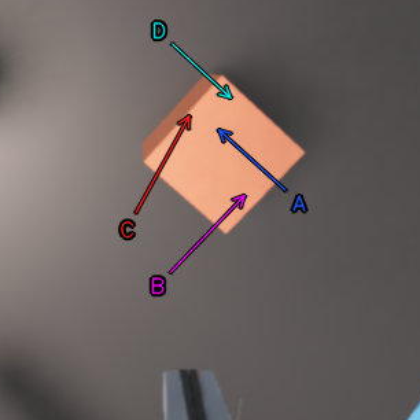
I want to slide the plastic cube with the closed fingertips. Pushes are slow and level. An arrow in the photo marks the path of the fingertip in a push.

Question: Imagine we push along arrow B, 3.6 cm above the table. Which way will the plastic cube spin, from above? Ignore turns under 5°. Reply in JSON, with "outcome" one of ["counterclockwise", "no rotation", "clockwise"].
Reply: {"outcome": "counterclockwise"}
